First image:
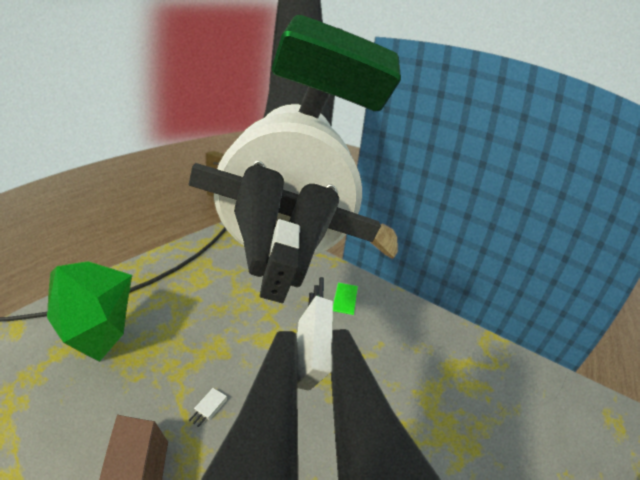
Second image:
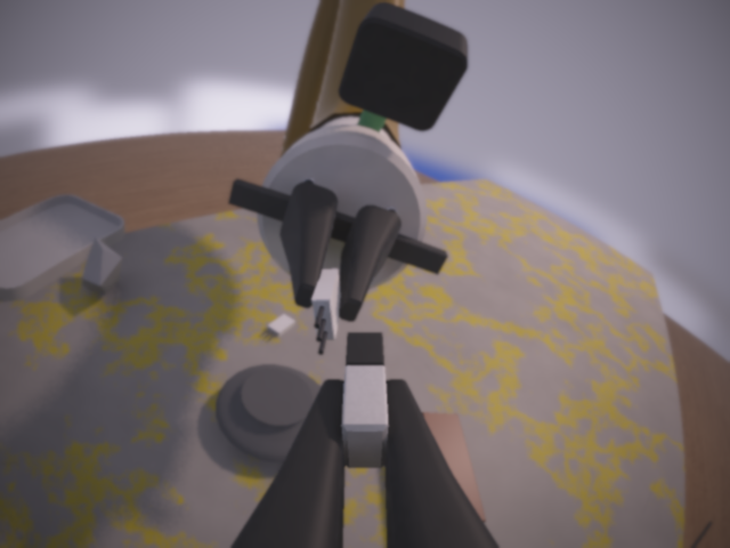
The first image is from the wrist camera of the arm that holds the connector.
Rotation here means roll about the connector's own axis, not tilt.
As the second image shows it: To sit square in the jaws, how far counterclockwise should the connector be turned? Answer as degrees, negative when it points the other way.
-25
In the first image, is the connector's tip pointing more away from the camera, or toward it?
away
